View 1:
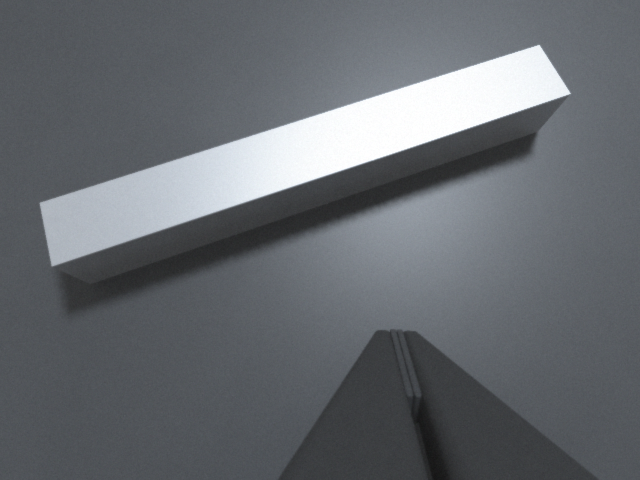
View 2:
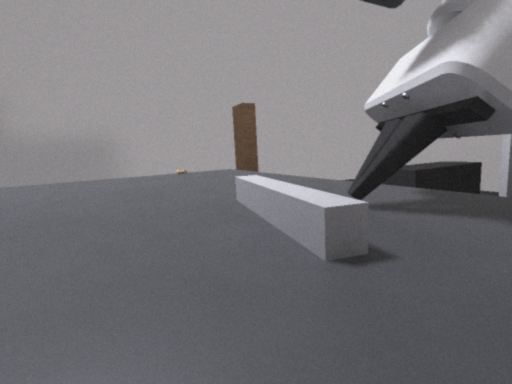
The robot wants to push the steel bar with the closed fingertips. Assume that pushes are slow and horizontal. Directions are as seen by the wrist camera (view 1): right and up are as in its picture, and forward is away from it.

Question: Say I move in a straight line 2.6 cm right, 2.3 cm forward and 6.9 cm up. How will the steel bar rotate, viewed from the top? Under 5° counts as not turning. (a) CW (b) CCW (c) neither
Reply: b
